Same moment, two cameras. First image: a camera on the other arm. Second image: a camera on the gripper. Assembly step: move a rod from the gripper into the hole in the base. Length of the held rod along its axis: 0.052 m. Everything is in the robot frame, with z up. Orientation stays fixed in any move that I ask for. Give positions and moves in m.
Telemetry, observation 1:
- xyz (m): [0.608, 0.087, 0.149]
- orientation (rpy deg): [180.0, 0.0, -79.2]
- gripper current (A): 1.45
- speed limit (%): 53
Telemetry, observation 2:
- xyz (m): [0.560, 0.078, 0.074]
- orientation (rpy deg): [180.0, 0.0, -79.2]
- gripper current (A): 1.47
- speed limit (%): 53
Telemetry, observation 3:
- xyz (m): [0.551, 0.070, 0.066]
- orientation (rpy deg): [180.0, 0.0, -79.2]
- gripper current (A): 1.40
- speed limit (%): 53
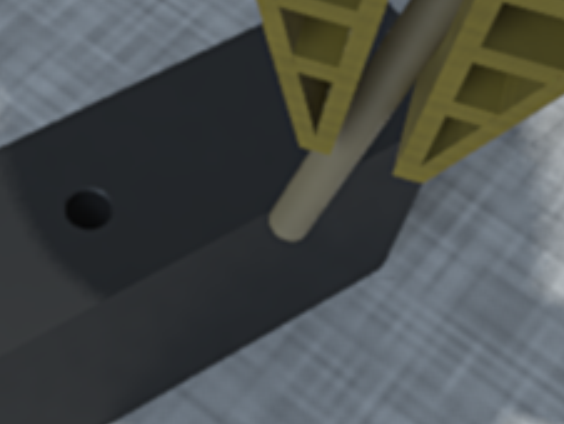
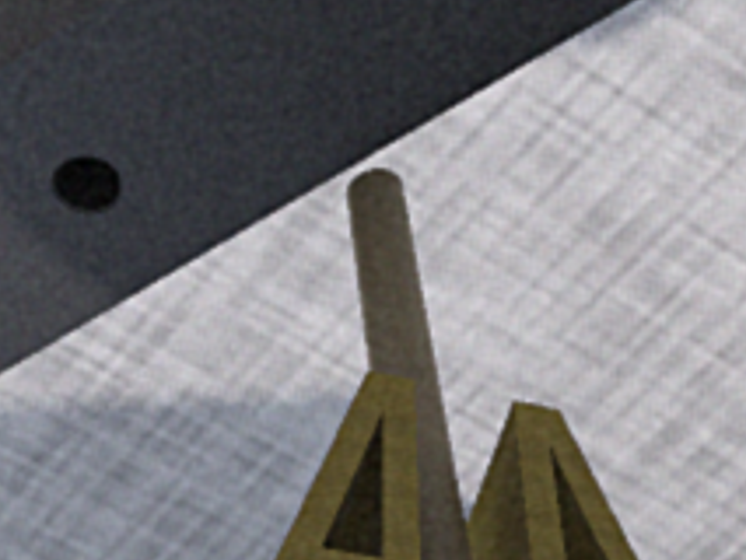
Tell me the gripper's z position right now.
0.066

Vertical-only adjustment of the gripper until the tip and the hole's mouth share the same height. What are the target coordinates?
[0.551, 0.070, 0.065]

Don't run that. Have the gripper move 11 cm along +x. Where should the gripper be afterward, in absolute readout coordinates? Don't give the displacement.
[0.661, 0.070, 0.066]

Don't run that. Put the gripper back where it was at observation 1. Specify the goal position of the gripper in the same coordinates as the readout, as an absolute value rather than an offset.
[0.608, 0.087, 0.149]
